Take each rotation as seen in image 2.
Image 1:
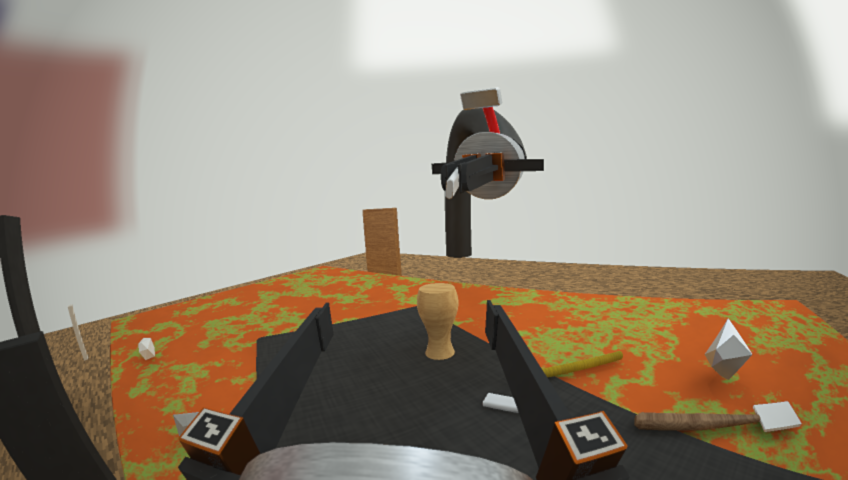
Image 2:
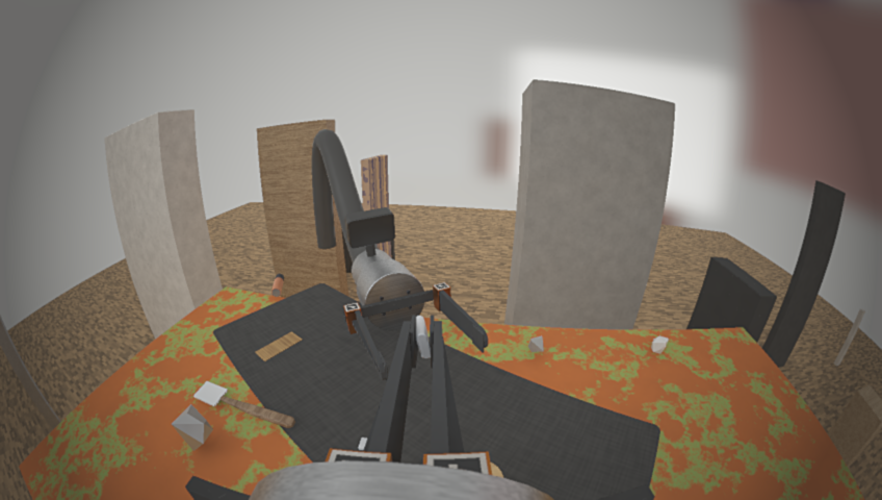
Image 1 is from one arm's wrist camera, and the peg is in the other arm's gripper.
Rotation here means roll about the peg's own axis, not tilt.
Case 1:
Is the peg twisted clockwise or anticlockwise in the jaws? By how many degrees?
13° anticlockwise
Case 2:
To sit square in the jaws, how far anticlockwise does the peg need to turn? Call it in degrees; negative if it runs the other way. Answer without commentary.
-13
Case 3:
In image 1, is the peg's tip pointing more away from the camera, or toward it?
Toward
